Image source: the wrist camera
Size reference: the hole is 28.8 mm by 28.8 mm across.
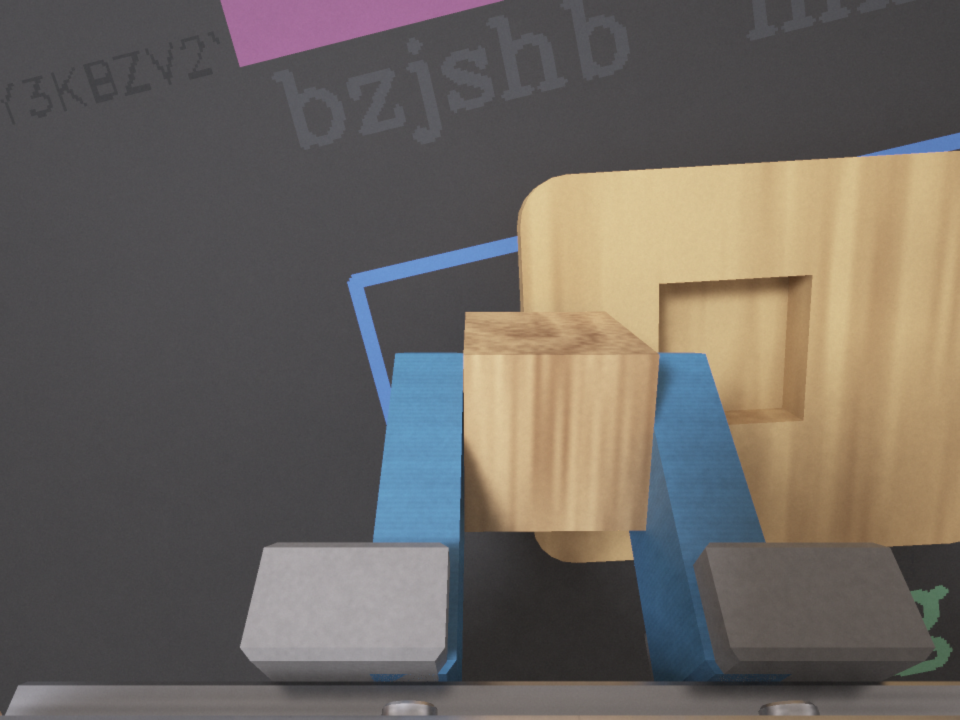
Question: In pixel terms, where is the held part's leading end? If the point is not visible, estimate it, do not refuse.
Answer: [534, 379]

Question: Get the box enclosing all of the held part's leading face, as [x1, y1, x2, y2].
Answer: [465, 311, 605, 443]

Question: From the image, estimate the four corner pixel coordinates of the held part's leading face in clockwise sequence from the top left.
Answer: [465, 312], [605, 311], [598, 442], [466, 443]

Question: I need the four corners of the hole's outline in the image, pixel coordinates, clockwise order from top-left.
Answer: [659, 283], [812, 274], [803, 420], [658, 428]

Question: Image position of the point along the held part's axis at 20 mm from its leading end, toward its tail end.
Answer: [546, 414]

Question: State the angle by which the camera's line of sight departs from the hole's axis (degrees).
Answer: 25.6 degrees

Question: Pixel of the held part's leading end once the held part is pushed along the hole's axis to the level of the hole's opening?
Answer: [533, 376]

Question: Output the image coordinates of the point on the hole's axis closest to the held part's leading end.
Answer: [738, 356]

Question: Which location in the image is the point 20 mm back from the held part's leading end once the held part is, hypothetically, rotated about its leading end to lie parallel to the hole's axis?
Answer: [545, 410]

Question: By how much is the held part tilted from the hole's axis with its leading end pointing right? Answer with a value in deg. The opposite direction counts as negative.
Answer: -0.8

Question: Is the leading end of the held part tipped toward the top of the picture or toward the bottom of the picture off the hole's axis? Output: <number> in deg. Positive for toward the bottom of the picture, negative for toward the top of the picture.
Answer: -1.9

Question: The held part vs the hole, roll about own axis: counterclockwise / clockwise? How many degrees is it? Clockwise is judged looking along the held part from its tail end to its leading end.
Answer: Clockwise, 3.3 degrees

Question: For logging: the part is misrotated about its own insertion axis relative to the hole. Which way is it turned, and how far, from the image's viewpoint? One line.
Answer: clockwise 3.3 degrees

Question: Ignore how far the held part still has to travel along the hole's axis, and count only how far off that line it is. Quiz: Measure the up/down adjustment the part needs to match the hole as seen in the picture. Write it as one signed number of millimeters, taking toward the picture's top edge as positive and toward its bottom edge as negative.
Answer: +4 mm
